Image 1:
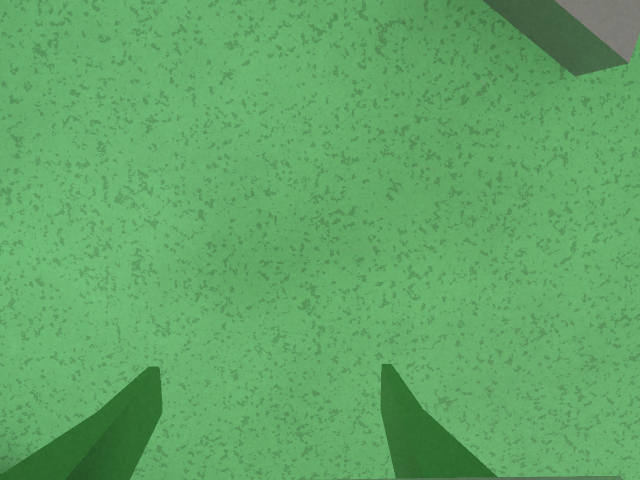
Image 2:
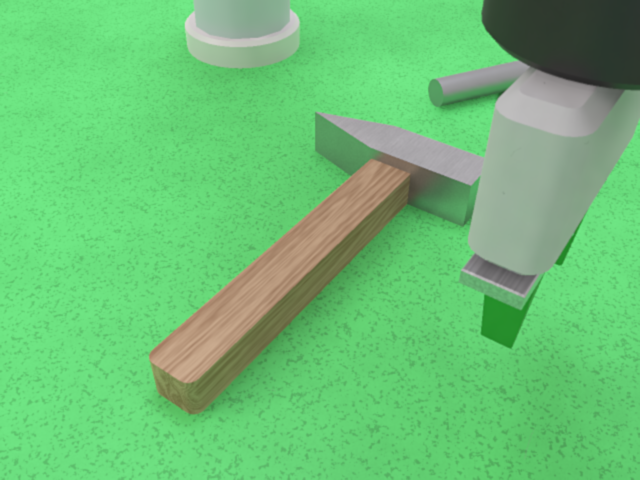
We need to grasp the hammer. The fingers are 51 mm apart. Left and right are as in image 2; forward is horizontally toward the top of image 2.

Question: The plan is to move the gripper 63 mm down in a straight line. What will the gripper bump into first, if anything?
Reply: The table
